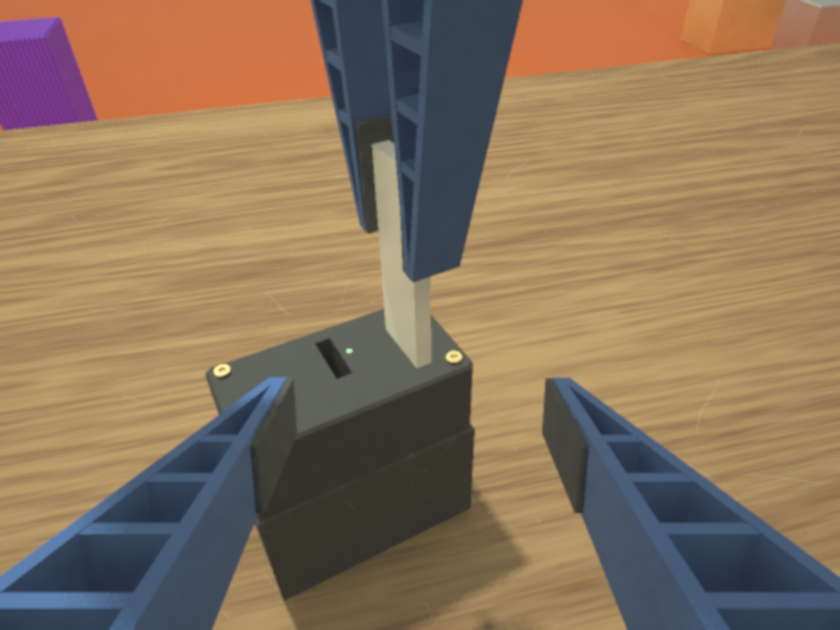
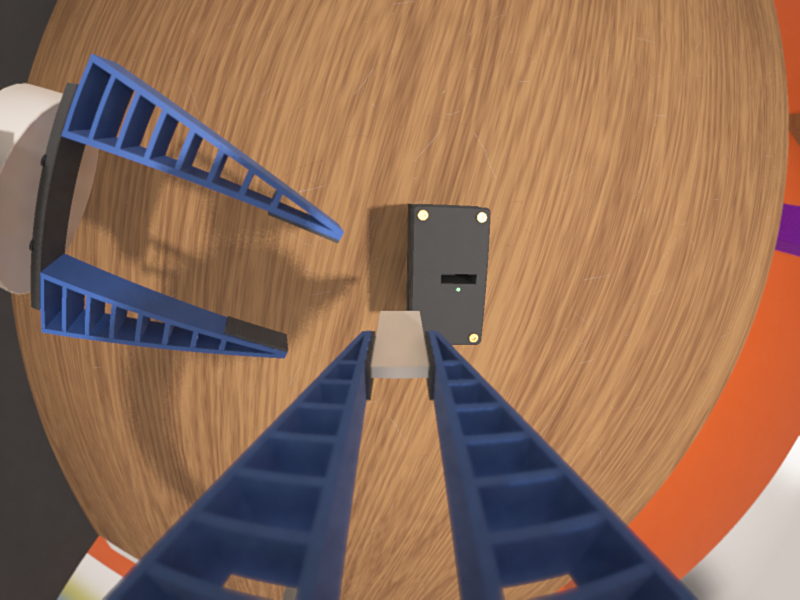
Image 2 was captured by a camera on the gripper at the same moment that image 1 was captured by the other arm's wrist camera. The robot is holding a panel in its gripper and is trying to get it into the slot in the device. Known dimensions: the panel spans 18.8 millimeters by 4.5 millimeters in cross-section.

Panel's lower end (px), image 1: [407, 345]
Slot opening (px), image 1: [333, 357]
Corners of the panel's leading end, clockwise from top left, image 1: [385, 329], [399, 324], [431, 362], [416, 368]
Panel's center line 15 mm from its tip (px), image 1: [405, 304]
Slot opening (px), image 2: [458, 279]
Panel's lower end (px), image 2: [400, 315]
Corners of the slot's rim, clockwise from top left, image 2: [441, 273], [476, 274], [475, 284], [440, 283]
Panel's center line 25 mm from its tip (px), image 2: [400, 335]
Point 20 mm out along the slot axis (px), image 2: [465, 288]
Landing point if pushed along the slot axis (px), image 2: [400, 300]
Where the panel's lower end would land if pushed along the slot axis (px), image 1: [410, 406]
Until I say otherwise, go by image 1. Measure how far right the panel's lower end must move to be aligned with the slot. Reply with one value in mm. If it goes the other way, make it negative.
-23.1
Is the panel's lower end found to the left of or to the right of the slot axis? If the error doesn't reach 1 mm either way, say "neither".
Right
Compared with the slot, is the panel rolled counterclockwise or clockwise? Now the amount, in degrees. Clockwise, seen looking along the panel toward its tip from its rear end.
1° counterclockwise
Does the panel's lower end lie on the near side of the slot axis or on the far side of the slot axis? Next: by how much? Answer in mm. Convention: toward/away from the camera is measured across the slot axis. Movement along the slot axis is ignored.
26.1 mm to the near side
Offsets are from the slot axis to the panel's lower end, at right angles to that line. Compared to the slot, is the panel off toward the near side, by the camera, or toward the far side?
Toward the near side, 26.1 mm.
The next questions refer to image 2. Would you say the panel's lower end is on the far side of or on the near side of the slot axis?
Far side
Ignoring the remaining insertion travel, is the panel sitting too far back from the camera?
Yes.
